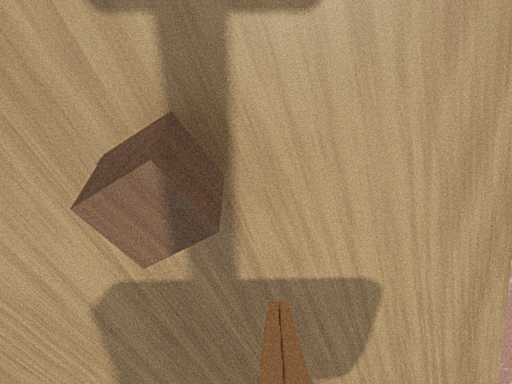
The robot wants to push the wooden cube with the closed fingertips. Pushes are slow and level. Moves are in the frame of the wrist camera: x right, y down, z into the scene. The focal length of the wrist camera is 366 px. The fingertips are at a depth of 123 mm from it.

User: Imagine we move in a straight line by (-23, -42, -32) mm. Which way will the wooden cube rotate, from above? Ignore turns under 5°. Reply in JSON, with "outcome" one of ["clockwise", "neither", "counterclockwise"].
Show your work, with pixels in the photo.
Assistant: The push goes from (278, 304) to (193, 174).
In the photo, it goes mostly up.
The center of mass is at (157, 190). Projected to the push's height, it's at (159, 184).
The push's line passes right of the center of mass.
Pushing up, right of the center of mass, turns it counterclockwise.
Answer: {"outcome": "counterclockwise"}
